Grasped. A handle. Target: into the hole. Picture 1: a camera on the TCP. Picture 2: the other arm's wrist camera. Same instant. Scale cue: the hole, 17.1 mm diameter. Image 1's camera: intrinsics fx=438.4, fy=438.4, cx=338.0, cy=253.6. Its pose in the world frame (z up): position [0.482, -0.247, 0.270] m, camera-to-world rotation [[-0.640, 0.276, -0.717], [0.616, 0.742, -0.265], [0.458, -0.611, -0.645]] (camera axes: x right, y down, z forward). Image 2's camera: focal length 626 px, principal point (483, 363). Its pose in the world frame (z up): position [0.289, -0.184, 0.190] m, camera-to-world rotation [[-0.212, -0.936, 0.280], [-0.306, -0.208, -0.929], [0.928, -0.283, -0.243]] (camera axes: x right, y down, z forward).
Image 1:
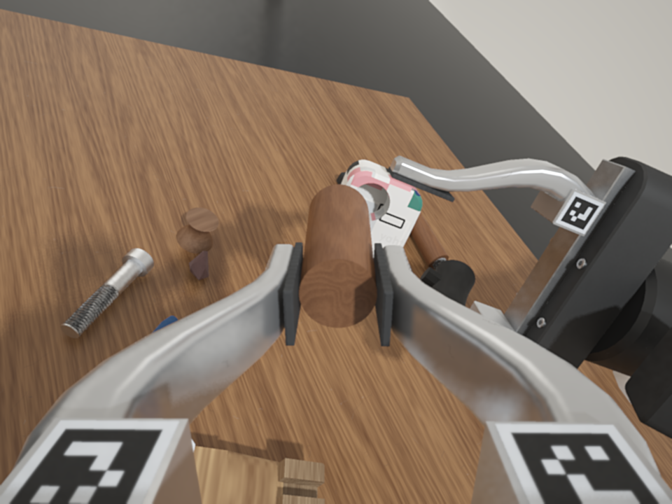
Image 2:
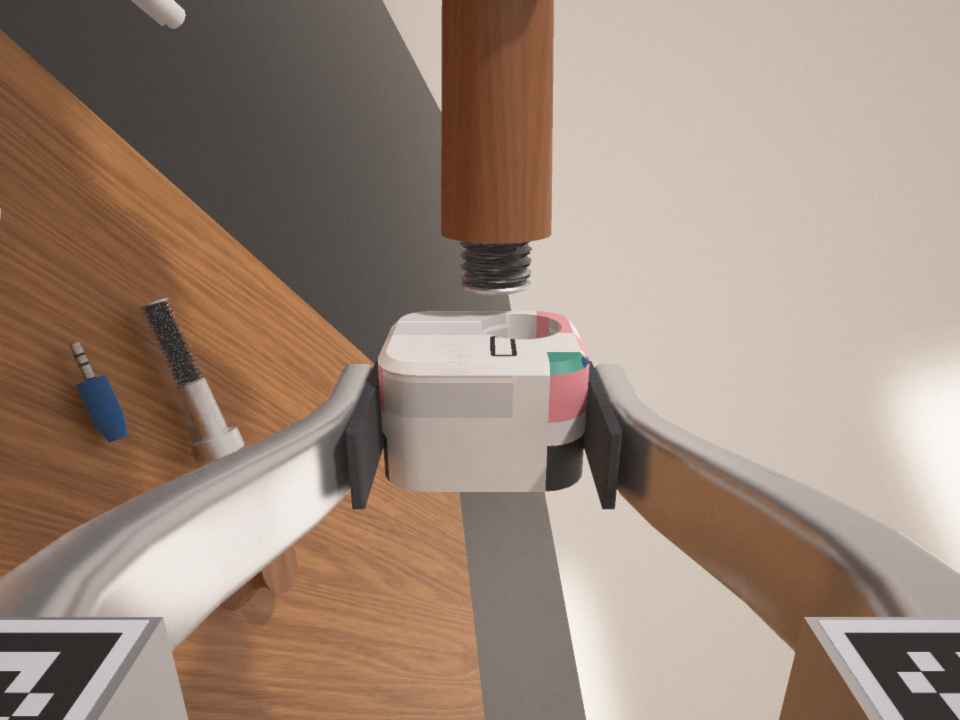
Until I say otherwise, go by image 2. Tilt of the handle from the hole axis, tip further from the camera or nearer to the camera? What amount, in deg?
0°
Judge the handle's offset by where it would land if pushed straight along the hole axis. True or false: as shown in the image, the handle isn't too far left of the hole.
False
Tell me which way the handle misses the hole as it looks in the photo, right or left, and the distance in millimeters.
Left, 5 millimeters
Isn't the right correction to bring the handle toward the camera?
Yes
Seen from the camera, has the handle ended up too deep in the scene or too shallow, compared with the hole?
Too deep
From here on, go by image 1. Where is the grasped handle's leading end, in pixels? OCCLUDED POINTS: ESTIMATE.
(338, 205)
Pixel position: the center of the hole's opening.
(370, 202)
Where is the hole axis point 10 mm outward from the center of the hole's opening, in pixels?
(372, 209)
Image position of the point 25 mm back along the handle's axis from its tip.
(338, 224)
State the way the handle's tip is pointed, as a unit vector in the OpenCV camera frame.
[0.00, -0.39, 0.92]
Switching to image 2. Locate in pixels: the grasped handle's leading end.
(495, 286)
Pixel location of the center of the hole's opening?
(520, 325)
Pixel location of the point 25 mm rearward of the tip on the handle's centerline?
(496, 169)
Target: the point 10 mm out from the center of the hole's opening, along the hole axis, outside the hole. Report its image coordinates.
(521, 278)
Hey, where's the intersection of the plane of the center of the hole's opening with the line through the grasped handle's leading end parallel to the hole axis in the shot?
(495, 308)
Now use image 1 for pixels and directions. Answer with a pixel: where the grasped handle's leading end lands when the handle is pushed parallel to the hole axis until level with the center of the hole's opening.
(338, 201)
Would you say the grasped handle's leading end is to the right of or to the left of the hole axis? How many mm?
14 mm left
